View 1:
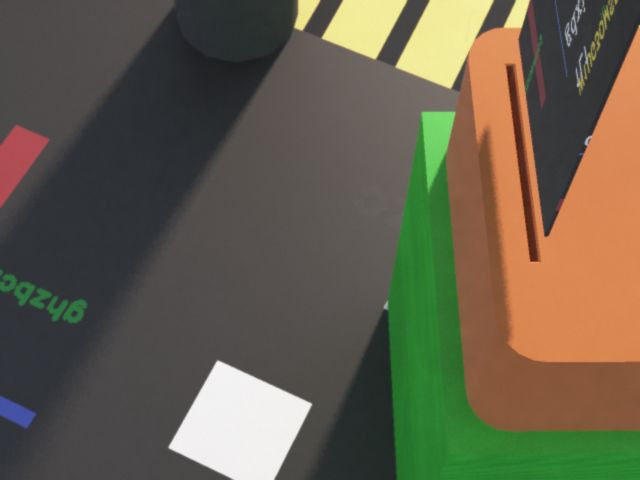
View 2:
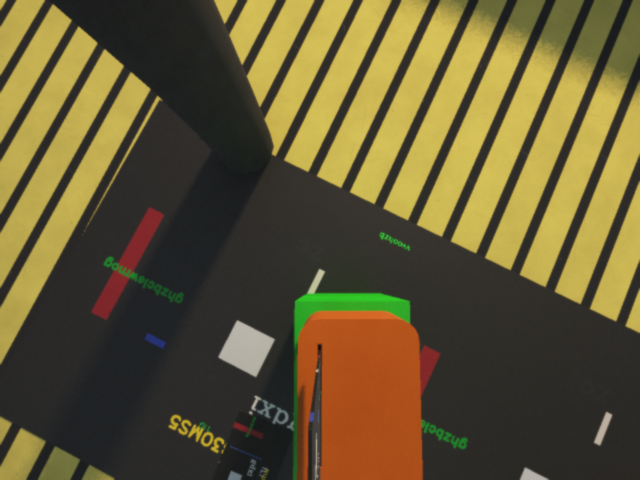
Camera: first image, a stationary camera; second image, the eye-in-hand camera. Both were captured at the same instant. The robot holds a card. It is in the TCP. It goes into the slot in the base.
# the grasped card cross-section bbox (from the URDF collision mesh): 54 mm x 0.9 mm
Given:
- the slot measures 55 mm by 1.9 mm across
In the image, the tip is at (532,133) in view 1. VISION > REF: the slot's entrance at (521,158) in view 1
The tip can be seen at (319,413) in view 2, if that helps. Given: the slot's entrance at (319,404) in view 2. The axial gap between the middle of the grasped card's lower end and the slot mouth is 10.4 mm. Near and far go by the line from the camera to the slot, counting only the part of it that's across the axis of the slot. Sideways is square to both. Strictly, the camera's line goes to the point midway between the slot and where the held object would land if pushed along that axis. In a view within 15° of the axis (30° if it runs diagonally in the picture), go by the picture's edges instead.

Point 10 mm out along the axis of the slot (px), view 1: (529,134)
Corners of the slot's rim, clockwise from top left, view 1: (506,66), (514,66), (538,259), (530,259)
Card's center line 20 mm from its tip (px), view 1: (550,79)
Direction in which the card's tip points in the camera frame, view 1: [-0.03, 0.48, 0.88]
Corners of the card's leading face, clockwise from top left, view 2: (318,353), (320,353), (320,475), (318,475)
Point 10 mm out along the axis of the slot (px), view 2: (318,412)
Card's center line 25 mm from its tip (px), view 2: (317,437)
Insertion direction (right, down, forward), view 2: [0.00, 0.10, 0.99]
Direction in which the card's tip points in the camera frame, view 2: [0.00, 0.10, 0.99]
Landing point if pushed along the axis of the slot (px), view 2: (320,404)
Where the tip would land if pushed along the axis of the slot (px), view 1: (523,158)
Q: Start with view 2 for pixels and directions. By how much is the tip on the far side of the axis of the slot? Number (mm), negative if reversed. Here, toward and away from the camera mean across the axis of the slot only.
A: 0.0
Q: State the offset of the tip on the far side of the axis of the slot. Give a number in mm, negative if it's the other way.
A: 0.0
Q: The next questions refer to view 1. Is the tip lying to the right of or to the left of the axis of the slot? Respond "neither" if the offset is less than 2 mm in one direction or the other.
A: neither
